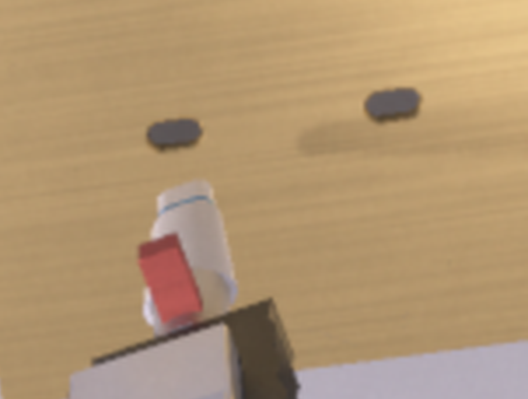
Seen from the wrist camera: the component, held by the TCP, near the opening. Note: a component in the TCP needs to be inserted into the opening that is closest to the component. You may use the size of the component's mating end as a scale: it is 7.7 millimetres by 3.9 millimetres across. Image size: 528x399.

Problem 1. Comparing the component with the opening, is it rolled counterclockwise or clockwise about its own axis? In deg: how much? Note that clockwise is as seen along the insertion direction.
12° counterclockwise
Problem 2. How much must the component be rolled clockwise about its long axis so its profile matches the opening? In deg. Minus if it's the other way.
12
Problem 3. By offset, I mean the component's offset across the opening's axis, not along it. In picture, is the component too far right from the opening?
Yes
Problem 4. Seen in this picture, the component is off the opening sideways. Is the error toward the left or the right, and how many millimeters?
Toward the right, 1.2 mm
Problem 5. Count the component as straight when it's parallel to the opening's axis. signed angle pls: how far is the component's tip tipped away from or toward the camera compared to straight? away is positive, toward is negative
+2°
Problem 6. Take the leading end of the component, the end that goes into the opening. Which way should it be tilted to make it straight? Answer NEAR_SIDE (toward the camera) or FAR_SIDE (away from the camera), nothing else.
NEAR_SIDE
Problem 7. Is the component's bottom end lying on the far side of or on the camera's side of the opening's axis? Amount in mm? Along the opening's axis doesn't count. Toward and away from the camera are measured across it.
0.5 mm to the far side
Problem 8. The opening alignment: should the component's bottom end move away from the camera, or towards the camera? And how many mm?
0.5 mm towards
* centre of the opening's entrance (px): (174, 135)
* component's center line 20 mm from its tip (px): (188, 252)
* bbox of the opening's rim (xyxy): [147, 119, 202, 150]
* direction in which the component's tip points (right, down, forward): [0.00, -0.22, 0.98]
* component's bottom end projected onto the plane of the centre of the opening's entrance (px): (183, 138)
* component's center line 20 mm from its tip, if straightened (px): (188, 258)
